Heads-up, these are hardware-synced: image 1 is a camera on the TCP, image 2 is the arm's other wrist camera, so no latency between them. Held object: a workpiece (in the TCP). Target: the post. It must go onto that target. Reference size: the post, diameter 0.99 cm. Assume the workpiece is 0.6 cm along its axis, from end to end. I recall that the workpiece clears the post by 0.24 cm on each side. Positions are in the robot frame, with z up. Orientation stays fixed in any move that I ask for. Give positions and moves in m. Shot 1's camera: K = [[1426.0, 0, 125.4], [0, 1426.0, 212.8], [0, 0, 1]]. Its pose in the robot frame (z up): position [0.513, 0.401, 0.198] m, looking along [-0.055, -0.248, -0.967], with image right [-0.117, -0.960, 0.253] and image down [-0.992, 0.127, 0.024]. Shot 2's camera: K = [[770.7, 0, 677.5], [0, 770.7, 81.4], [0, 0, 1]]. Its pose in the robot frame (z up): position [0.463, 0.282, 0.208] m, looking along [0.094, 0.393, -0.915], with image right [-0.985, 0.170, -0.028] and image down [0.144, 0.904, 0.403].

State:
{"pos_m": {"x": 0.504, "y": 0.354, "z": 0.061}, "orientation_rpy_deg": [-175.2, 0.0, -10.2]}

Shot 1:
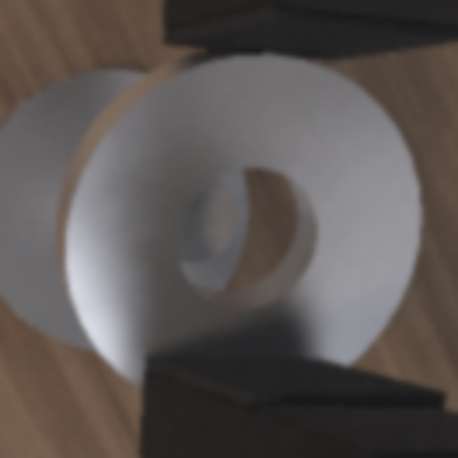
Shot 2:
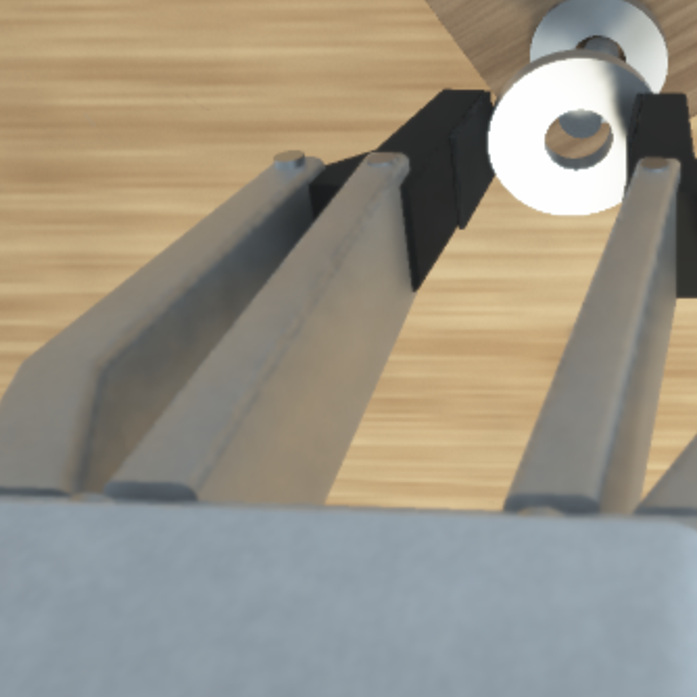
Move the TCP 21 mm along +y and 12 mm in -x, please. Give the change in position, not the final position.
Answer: {"x": -0.012, "y": 0.021, "z": 0.000}
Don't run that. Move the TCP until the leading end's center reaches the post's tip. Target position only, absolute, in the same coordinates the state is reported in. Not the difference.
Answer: {"x": 0.505, "y": 0.356, "z": 0.053}
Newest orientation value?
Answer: [-175.2, 0.0, -10.2]
